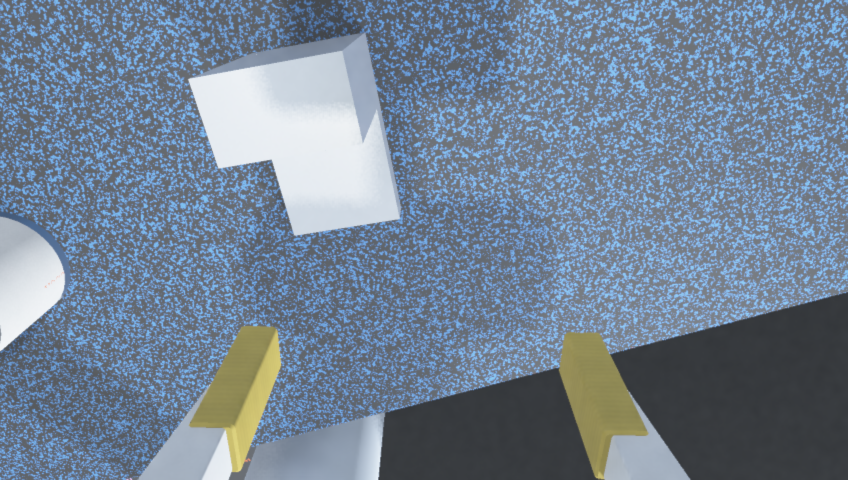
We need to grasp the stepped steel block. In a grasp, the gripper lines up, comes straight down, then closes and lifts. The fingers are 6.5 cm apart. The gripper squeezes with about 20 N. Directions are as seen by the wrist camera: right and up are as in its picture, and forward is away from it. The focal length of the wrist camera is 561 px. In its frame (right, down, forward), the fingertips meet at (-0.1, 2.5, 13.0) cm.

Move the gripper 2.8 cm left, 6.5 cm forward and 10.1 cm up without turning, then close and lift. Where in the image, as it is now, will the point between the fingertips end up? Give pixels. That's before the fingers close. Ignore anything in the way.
(341, 22)

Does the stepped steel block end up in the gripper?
No
